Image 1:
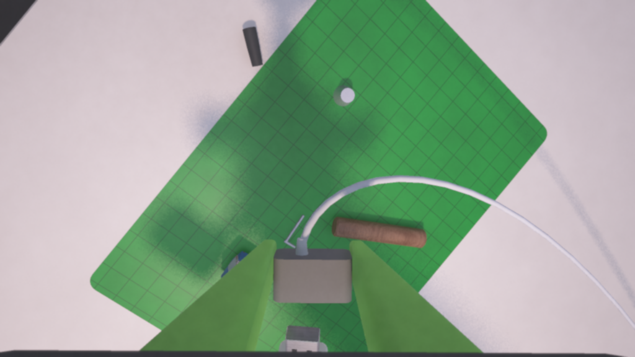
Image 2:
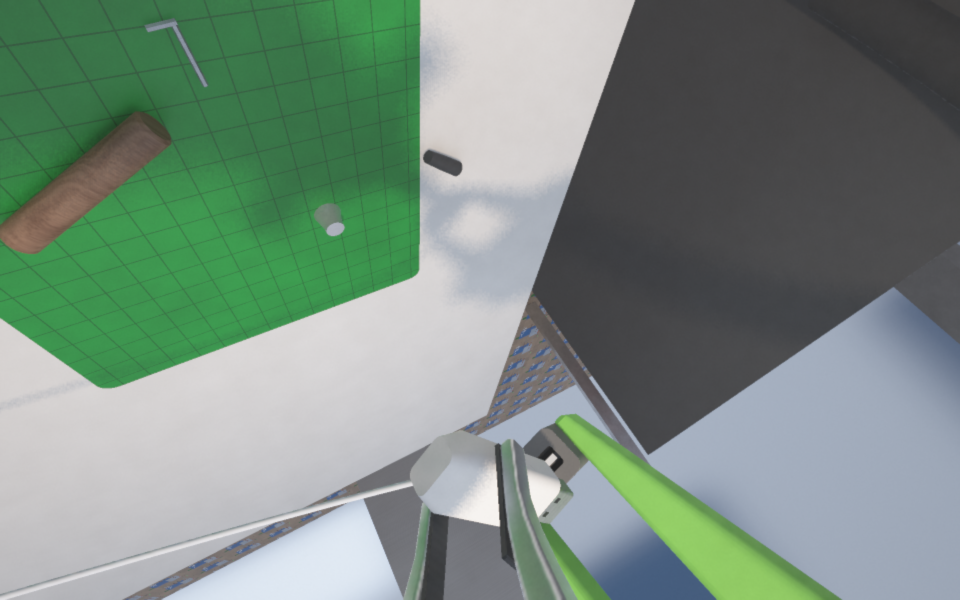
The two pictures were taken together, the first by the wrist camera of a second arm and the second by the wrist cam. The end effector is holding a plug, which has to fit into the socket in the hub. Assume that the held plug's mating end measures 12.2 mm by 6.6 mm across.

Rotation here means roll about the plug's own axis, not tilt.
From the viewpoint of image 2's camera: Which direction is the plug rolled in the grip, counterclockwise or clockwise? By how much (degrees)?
counterclockwise, 12.7°
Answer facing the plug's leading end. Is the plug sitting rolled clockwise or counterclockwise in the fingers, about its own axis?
clockwise
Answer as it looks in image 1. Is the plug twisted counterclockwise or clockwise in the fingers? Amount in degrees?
clockwise, 12.7°
